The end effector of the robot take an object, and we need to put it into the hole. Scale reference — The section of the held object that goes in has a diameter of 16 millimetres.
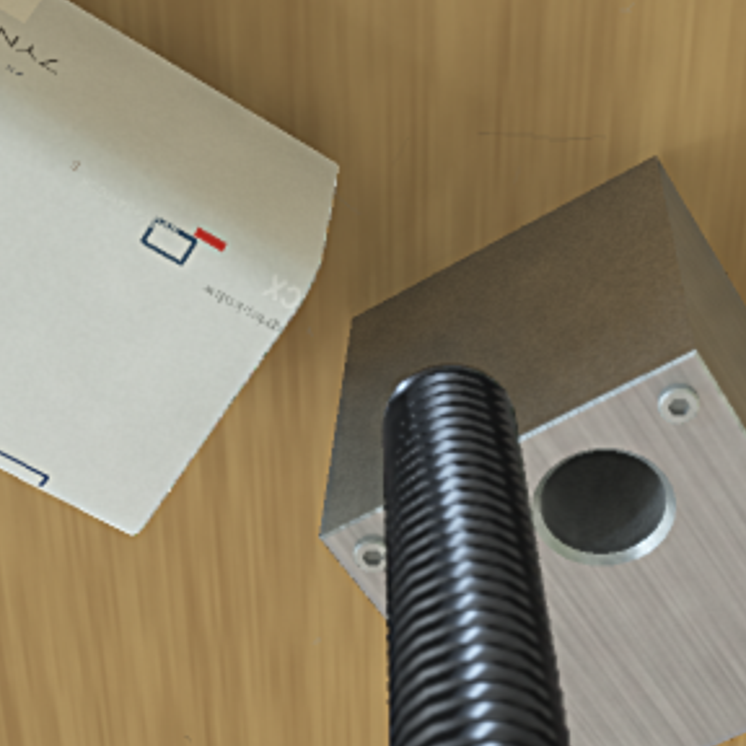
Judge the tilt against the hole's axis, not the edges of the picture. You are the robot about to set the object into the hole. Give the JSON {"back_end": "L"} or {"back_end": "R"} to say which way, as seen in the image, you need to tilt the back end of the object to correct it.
{"back_end": "L"}
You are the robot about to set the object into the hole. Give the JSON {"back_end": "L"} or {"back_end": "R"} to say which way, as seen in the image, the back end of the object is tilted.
{"back_end": "R"}
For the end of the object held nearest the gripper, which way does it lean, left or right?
right
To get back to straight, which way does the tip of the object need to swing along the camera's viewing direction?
Toward the camera
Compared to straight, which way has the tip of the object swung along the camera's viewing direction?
Away from the camera
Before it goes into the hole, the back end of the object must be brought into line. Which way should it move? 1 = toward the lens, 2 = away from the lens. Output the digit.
2
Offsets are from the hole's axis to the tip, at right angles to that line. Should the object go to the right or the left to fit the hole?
It should go to the right.
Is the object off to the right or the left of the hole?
It's off to the left.
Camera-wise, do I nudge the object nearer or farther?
farther
